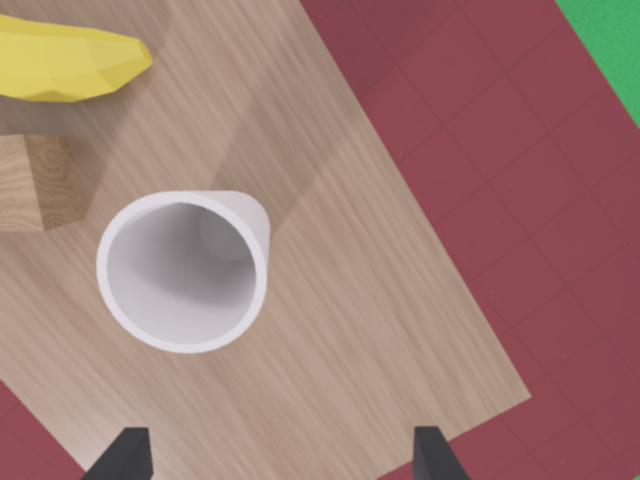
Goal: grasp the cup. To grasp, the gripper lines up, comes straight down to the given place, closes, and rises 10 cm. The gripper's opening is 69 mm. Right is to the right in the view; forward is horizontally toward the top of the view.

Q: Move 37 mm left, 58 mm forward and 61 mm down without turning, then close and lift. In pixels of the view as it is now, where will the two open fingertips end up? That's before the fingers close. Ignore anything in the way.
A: (105, 201) and (287, 201)

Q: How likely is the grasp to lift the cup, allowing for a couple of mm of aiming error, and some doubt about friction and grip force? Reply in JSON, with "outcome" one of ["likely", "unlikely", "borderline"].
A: {"outcome": "unlikely"}

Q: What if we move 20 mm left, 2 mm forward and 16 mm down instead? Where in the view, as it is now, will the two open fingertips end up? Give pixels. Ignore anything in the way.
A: (104, 405) and (333, 404)

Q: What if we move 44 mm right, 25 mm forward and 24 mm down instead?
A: (318, 324) and (542, 323)

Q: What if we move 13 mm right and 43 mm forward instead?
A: (188, 298) and (476, 298)

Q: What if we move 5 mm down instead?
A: (159, 438) and (409, 438)

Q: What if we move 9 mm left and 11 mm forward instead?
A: (111, 415) and (379, 414)

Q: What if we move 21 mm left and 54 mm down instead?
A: (155, 349) and (329, 349)

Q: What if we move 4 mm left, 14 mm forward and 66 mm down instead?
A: (203, 304) and (368, 304)
